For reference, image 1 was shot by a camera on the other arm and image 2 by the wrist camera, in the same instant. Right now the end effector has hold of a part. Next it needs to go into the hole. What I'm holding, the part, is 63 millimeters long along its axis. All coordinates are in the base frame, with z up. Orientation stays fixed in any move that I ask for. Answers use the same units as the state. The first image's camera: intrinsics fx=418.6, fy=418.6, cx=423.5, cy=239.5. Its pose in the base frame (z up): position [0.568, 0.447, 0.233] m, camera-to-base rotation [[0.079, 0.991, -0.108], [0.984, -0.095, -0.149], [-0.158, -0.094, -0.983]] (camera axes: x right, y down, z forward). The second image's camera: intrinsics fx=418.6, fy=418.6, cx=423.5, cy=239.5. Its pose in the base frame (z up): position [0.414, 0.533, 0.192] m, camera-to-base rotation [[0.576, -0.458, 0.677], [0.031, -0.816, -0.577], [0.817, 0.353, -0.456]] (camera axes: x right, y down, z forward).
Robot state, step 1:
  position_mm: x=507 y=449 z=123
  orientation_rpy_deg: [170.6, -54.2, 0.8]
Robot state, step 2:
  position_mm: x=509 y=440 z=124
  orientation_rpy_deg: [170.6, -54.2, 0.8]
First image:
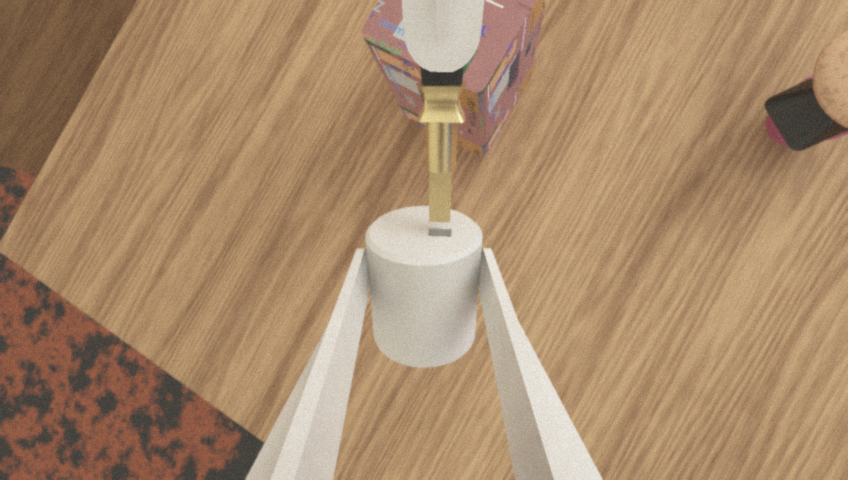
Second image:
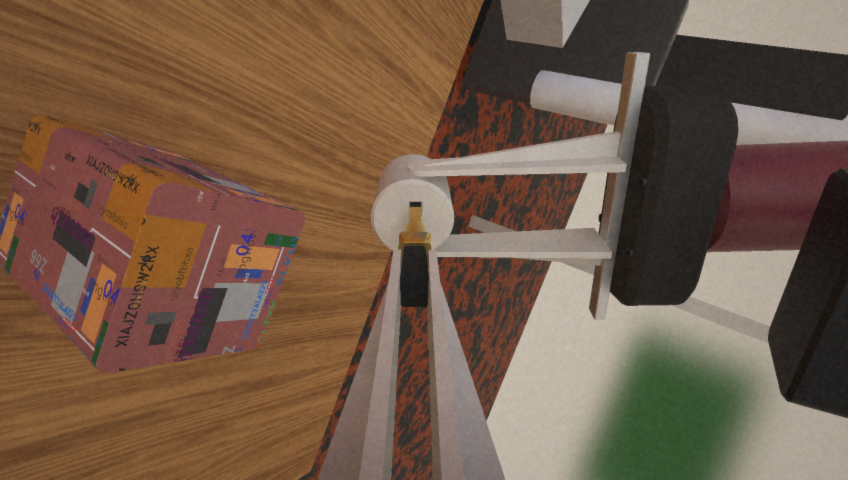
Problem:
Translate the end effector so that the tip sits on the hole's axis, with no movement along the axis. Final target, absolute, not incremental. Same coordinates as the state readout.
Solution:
x=509 y=440 z=124
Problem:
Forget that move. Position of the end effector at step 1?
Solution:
x=507 y=449 z=123
